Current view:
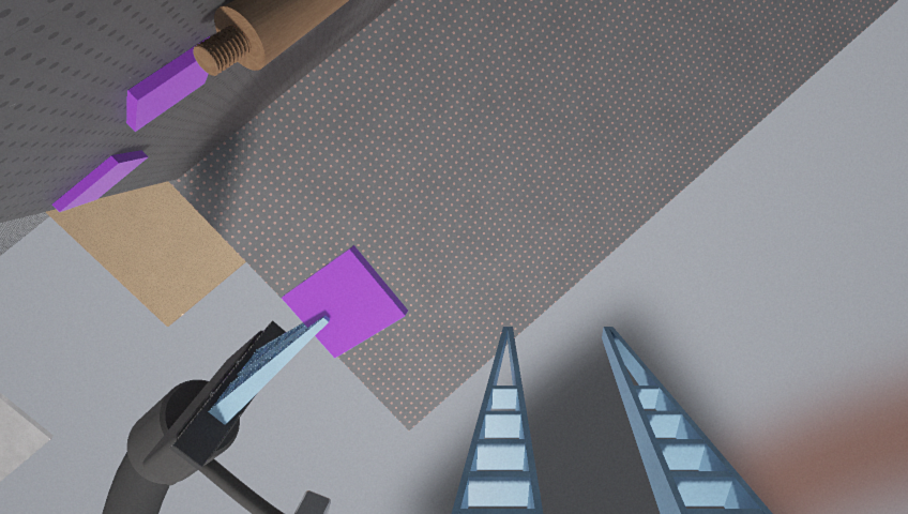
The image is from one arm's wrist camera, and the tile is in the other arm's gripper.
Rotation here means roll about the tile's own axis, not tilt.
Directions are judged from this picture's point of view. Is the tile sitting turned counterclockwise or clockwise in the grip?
clockwise

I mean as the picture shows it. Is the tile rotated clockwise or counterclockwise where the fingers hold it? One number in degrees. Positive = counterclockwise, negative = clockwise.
-4.9
